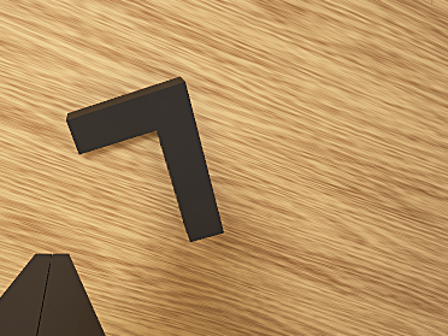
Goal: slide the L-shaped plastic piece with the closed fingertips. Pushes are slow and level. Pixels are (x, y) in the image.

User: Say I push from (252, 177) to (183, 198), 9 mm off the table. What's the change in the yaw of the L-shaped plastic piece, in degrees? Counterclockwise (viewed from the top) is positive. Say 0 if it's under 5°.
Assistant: -19
